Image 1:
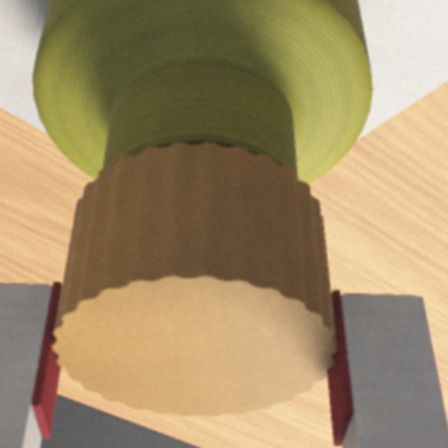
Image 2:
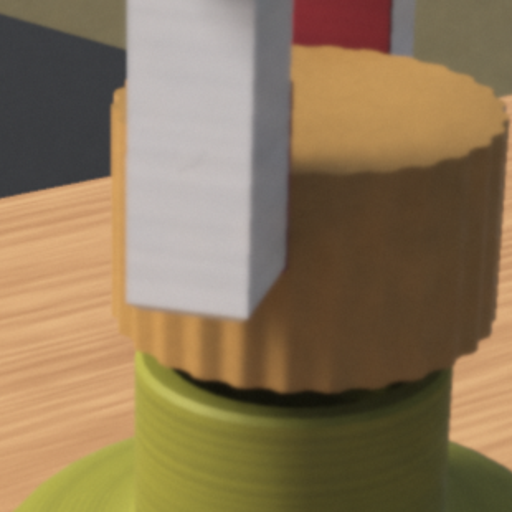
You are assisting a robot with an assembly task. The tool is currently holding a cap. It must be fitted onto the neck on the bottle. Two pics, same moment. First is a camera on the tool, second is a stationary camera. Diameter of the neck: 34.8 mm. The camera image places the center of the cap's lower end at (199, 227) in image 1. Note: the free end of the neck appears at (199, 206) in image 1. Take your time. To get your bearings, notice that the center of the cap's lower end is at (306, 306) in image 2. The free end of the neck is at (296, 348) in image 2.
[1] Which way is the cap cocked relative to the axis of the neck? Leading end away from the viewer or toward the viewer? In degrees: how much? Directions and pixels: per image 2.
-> 0.0°
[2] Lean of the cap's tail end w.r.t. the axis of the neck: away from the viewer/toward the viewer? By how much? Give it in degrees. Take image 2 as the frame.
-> 0.0°
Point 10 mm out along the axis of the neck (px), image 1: (197, 254)
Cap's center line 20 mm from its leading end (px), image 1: (195, 334)
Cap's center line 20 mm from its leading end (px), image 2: (312, 134)
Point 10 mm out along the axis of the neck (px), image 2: (299, 265)
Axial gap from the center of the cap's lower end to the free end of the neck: 5.3 mm
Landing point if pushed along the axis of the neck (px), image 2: (305, 350)
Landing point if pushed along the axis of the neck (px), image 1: (200, 203)
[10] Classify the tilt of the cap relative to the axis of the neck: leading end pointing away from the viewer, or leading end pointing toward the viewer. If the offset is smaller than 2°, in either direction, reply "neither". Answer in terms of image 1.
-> neither
